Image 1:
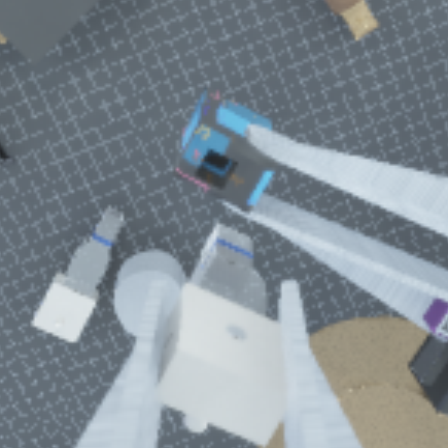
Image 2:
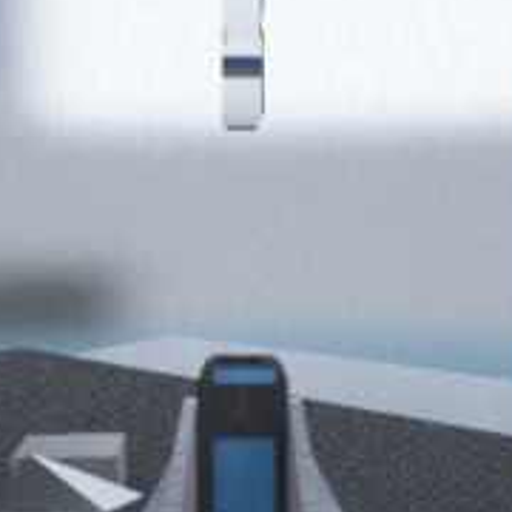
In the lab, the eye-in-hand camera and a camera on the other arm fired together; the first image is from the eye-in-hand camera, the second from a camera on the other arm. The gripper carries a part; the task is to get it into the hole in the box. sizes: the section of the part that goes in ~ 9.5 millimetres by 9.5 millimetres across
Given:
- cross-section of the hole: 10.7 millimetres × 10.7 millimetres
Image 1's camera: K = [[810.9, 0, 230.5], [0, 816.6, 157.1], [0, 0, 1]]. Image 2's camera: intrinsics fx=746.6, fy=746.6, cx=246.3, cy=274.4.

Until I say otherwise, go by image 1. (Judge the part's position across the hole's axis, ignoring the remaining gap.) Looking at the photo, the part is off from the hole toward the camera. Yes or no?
No
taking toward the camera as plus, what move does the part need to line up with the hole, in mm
+1.5 mm
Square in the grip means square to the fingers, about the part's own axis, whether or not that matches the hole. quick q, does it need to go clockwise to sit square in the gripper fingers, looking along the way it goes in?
no
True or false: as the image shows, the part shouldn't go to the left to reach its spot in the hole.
False
